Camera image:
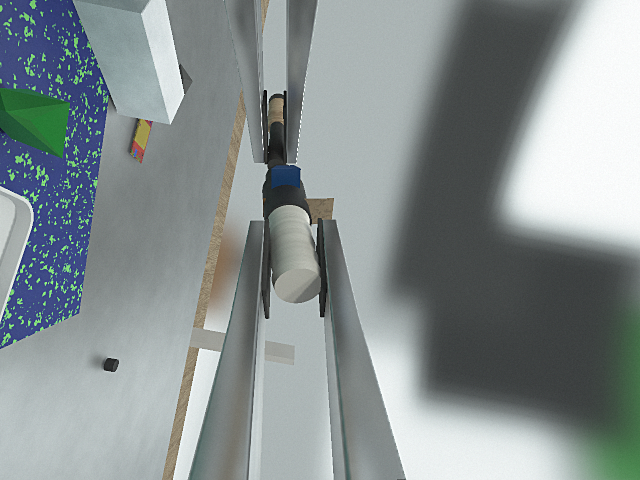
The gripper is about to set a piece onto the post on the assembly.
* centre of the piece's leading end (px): [281, 177]
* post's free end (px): [275, 166]
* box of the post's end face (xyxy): [267, 159, 283, 173]
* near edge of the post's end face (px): [275, 159]
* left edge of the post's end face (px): [267, 165]
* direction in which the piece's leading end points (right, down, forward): [-0.13, -0.62, 0.78]
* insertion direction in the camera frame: [-0.04, -0.68, 0.73]
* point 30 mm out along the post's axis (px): [273, 204]
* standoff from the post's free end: 12 mm
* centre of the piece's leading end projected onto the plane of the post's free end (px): [281, 163]
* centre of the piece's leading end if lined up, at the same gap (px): [274, 180]
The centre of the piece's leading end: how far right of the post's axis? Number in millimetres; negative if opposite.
3
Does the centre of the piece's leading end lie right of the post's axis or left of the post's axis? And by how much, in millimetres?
3 mm right
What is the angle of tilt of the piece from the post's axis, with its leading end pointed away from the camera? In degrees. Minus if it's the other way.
5
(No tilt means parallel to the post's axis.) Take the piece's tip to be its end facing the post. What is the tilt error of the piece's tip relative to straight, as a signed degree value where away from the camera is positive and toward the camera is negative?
+5°
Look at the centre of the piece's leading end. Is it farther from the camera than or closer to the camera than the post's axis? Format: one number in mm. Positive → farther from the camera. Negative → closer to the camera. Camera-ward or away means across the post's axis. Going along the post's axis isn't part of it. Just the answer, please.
-2
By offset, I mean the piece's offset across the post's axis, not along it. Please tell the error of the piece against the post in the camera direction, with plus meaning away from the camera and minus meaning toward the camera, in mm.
-2 mm
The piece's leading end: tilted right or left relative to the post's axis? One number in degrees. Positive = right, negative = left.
-5
